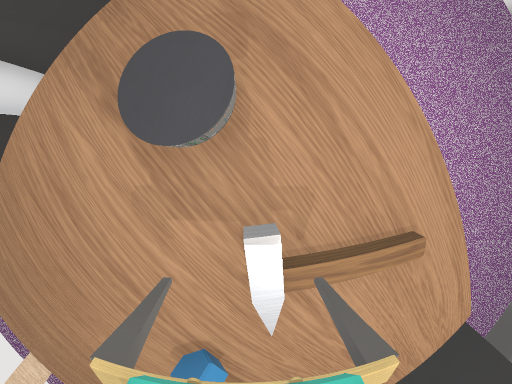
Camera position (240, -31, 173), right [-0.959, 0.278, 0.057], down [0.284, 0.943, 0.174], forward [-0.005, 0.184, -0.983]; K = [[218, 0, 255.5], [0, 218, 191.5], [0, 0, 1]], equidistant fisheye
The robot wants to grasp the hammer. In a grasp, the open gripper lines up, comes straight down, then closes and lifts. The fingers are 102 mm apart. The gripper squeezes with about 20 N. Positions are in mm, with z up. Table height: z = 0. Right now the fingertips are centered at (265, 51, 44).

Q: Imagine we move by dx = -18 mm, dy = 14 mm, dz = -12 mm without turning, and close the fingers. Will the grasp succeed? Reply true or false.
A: false
